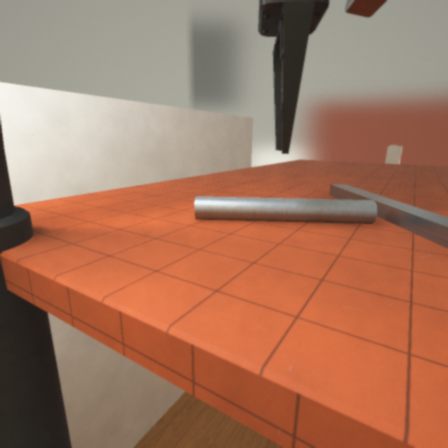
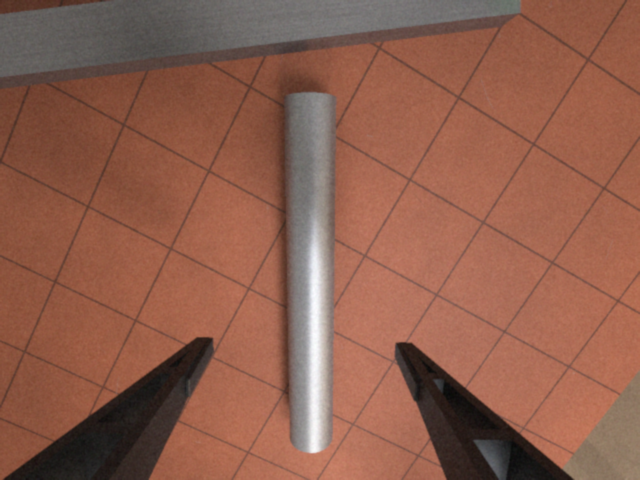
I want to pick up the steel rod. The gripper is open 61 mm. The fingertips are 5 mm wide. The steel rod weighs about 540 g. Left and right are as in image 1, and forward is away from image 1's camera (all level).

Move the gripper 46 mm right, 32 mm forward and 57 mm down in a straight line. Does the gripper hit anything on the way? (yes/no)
yes
